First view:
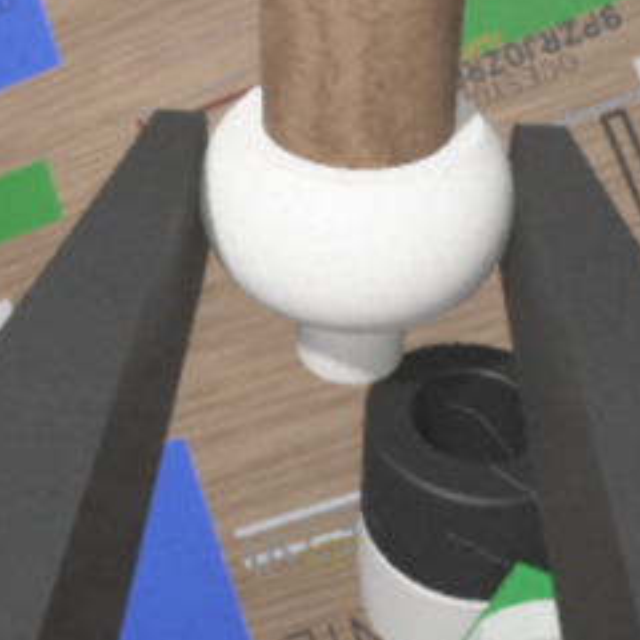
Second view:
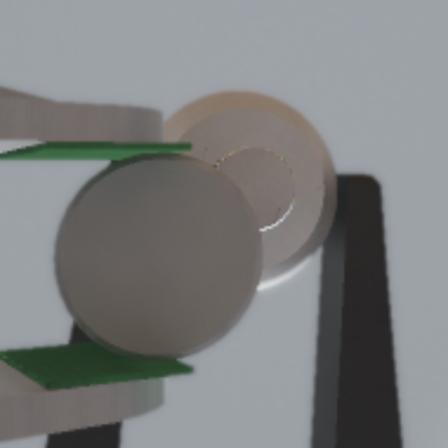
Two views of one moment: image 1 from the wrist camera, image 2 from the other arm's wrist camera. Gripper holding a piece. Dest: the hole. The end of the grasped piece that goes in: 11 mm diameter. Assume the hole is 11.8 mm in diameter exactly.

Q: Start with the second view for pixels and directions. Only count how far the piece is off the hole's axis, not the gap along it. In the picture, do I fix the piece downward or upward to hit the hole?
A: Fix it downward in the picture.
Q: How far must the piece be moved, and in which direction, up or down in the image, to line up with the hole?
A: 7.1 mm down
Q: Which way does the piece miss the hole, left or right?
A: right
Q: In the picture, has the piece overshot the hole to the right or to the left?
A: It has overshot to the right.
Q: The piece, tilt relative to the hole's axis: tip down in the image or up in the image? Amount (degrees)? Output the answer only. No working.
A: 0°
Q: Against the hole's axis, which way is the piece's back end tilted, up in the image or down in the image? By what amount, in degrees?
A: 0°
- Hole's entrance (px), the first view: [474, 413]
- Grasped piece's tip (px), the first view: [349, 348]
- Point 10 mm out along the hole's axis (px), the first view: [482, 329]
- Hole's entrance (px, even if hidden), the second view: [155, 245]
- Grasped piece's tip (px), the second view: [254, 188]
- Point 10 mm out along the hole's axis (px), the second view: [153, 242]
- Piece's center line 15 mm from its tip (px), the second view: [241, 189]
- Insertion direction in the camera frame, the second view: [0.15, -0.09, -0.98]
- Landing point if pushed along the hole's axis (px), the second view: [254, 188]
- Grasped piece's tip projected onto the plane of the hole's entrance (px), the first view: [349, 349]
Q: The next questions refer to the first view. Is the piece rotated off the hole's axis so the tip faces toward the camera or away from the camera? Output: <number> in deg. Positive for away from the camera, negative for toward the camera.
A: 0
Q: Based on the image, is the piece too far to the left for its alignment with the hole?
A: Yes
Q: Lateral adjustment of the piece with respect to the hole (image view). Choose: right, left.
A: Right
